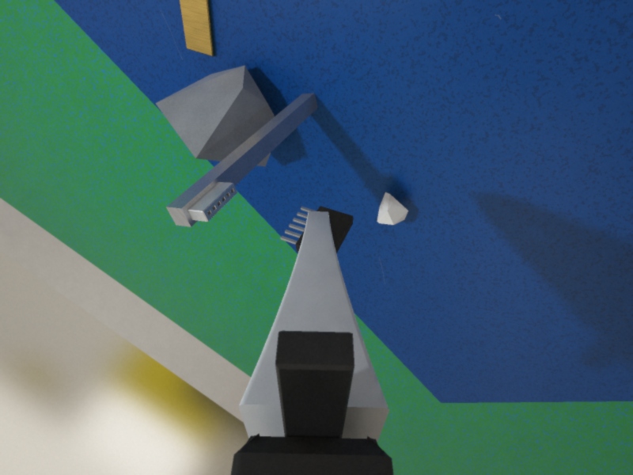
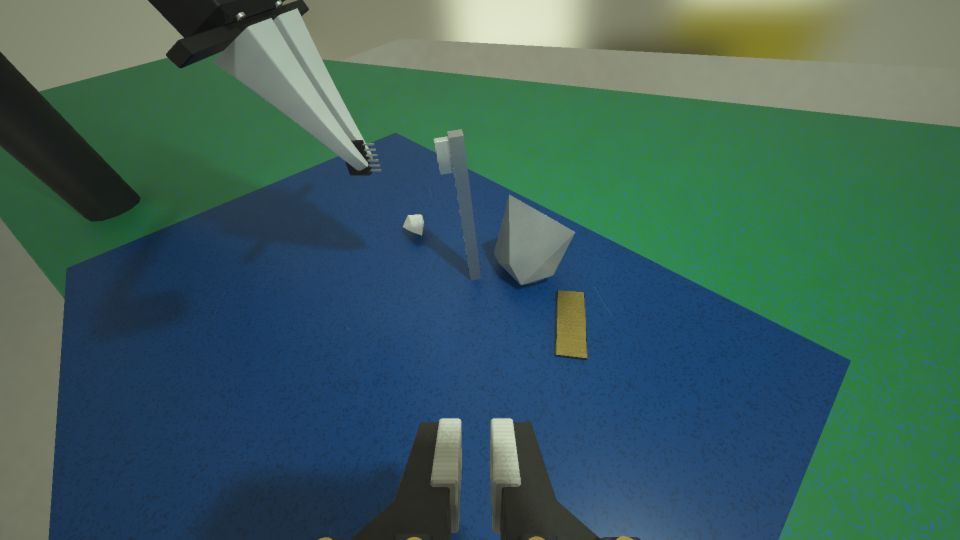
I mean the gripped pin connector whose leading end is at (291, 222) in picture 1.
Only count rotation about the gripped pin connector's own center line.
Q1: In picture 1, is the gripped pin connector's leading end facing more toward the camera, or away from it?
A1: away
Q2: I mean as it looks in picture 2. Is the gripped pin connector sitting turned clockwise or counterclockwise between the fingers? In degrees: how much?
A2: clockwise, 6°
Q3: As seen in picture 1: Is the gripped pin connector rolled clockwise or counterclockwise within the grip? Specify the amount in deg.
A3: counterclockwise, 6°
